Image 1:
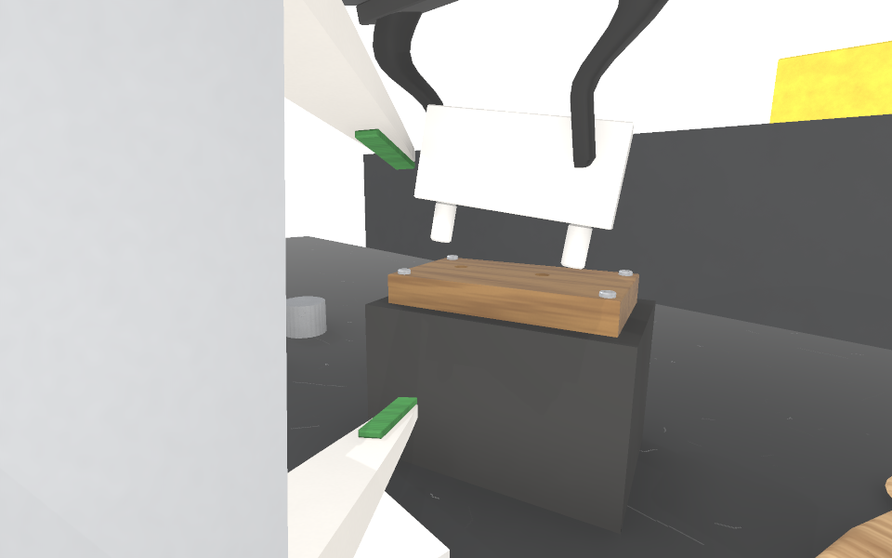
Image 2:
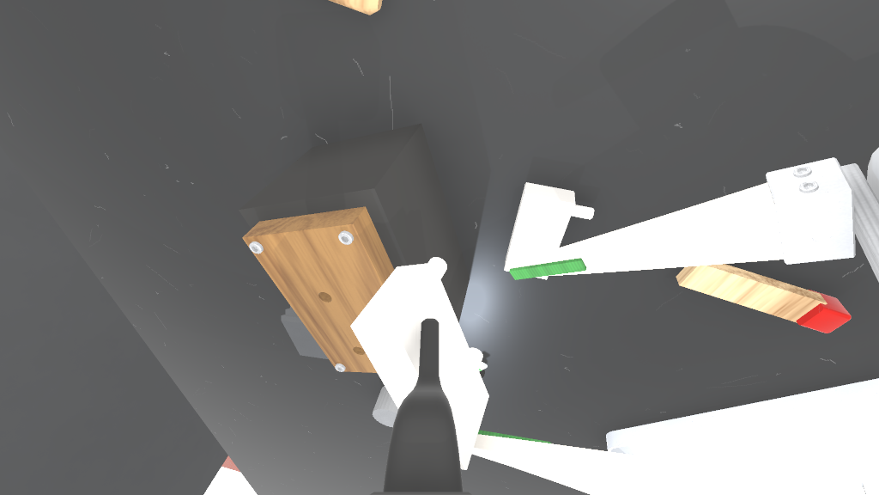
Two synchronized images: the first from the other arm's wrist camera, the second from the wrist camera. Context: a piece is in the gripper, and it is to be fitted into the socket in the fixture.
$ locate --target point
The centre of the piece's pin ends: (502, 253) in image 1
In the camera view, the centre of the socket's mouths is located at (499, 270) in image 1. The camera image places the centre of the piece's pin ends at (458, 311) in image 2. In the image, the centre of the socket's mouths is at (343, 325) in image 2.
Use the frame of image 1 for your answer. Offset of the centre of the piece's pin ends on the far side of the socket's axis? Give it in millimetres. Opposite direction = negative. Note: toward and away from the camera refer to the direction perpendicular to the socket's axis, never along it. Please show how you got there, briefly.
Image 1: leading end at (502, 253), socket at (499, 270)
Image 2: leading end at (458, 311), socket at (343, 325)
Let g be the gap along the axis, d the offset away from image 1's camera, and s the offset to the right in image 1
s ≈ 0.9 mm
In image 1 it looks 5.3 mm out along the axis: 0.98 g + 0.18 d = 5.3
In image 2 it looks 34.5 mm across the axis (right is positive): -0.43 d - 0.9 s = 34.5
Solving: g = 20.5 mm, d = -82.1 mm
Answer: -82.1

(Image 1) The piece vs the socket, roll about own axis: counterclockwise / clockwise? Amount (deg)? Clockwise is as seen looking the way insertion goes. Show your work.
Across its leading end, its midline runs from (431, 239) to (583, 269)
Matched to the socket, that would run from (434, 239) to (582, 269)
So it's rolled about 6° counterclockwise
Answer: Counterclockwise, 6 degrees

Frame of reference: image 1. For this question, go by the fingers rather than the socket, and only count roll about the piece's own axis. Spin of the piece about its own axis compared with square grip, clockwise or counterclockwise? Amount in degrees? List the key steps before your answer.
Across its leading end, its midline runs from (431, 239) to (583, 269)
Square in the fingers, that would run from (447, 239) to (573, 270)
So it's rolled about 23° counterclockwise
Answer: Counterclockwise, 23 degrees

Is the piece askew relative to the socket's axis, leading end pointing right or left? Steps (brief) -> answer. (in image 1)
Leading end at (502, 253)
30 mm back along its center line: (520, 154)
If it were straight, that would be at (506, 152)
The difference has a component of 15.0 px right
At about 3.4 px/mm, that's 15.0 / 3.4 = 4.4 mm
Its tail end leans asin(4.4 / 30) = 8° that way, so its leading end points left
Answer: Left

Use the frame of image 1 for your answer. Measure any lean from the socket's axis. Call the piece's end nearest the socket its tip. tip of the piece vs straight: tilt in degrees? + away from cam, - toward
-3°
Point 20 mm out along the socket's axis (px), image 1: (501, 229)
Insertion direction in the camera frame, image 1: [-0.01, 0.98, 0.20]
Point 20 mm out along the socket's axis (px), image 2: (325, 357)
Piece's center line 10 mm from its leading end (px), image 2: (449, 330)
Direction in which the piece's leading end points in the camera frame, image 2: [0.35, -0.52, 0.78]
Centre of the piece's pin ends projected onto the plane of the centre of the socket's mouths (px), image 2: (467, 274)
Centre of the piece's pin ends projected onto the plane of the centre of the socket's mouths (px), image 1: (500, 317)
